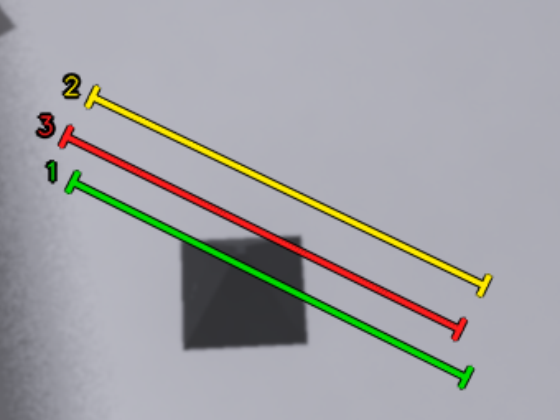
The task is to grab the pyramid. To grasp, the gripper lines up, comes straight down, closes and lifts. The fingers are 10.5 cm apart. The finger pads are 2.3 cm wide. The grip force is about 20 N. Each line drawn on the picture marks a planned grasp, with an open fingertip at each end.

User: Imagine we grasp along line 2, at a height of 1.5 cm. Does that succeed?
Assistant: No
